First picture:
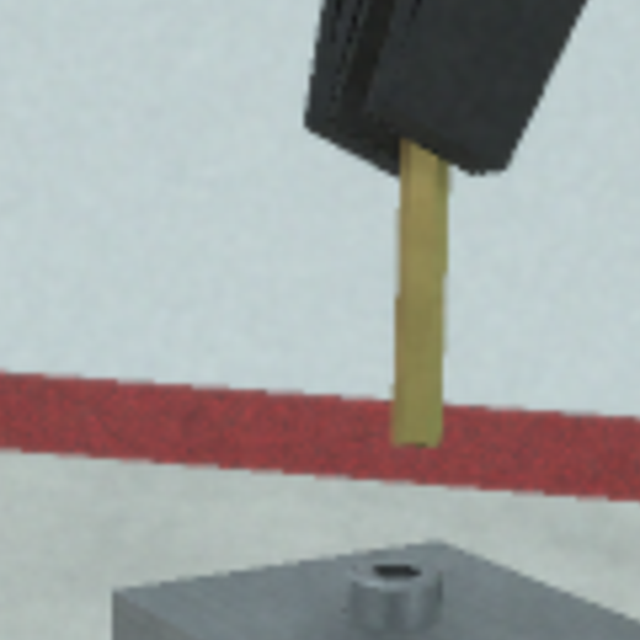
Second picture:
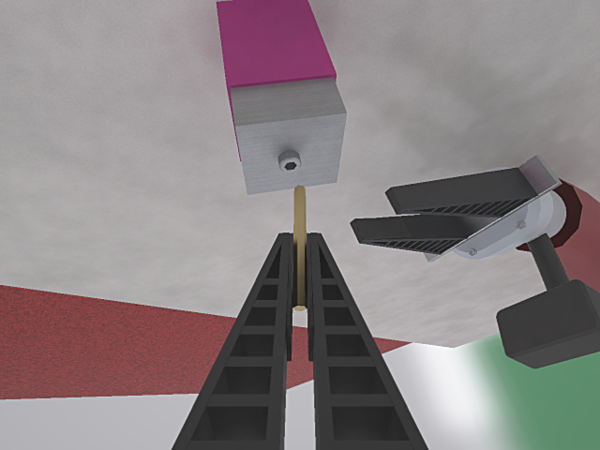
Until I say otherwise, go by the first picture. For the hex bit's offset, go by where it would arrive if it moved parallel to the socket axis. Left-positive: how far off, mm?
-1.2 mm
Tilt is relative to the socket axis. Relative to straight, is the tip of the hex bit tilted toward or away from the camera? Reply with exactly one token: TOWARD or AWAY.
TOWARD
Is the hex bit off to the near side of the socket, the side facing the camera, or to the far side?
near
